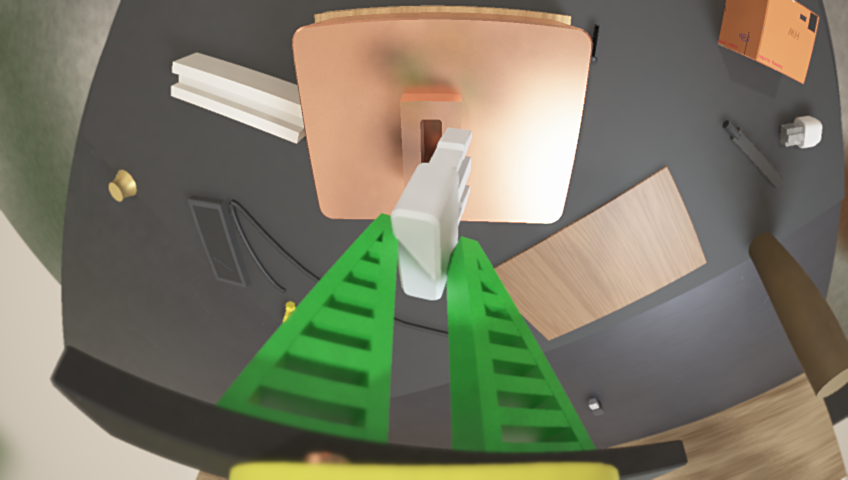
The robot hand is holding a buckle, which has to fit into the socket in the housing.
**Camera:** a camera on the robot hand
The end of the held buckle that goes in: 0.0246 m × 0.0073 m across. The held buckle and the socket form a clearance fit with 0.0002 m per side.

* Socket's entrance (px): (431, 151)
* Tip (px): (459, 160)
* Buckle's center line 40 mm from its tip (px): (419, 257)
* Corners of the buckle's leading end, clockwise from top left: (447, 127), (472, 130), (470, 191), (447, 188)
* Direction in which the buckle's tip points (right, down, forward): [0.29, -0.69, 0.66]
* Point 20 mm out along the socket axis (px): (429, 176)

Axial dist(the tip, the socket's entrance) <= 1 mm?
No
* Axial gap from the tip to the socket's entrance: 24.1 mm
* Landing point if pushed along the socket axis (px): (457, 131)
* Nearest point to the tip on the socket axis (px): (428, 183)

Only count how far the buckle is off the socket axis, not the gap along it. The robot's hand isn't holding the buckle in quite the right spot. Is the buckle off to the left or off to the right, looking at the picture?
It's off to the right.

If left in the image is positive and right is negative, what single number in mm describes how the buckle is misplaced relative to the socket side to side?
-9.4 mm

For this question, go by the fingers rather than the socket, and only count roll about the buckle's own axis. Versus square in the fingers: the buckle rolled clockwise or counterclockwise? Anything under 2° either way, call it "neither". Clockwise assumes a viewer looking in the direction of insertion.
Counterclockwise

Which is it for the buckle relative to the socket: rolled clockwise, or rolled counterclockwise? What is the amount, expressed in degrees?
Counterclockwise, 1°

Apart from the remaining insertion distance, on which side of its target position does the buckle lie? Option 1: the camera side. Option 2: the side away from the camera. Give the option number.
1

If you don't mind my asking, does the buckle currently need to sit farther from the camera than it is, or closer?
farther

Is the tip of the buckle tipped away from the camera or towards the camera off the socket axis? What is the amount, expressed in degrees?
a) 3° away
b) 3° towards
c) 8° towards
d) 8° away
c

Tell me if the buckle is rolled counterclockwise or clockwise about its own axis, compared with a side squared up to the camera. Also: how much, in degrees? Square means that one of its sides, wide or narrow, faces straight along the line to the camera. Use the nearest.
Counterclockwise, 18°

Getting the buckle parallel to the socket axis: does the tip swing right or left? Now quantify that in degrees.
Left, 14°

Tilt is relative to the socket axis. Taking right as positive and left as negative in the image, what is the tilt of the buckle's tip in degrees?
14°
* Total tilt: 16°
